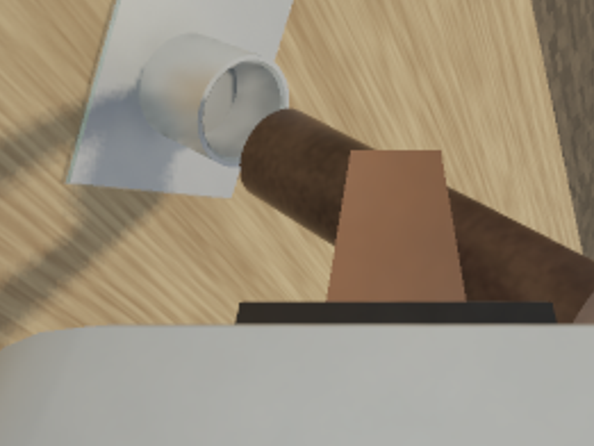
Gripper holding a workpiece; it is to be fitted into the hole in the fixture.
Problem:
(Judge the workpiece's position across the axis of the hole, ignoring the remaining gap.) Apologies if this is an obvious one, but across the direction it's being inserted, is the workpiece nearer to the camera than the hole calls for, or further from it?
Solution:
nearer
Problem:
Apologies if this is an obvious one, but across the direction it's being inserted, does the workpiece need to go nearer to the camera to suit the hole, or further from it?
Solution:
further
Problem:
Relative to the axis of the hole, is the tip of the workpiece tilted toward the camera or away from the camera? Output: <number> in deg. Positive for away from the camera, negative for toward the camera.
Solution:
-1
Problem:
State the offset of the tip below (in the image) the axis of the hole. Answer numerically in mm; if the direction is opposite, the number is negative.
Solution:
5.8
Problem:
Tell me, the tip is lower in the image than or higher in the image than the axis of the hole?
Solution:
lower
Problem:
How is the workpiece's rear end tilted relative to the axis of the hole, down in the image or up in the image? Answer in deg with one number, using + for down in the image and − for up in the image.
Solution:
4
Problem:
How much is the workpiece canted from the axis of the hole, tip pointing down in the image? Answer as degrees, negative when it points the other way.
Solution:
-4
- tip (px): (278, 153)
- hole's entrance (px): (246, 112)
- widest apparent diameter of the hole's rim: 98 px
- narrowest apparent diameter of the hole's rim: 73 px
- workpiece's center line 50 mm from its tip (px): (455, 254)
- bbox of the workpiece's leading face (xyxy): [239, 108, 313, 197]
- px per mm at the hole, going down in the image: 4.1
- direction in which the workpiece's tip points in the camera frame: [-0.74, -0.40, 0.53]
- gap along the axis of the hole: 20.7 mm
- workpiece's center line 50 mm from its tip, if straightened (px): (460, 238)
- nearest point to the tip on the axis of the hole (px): (304, 137)
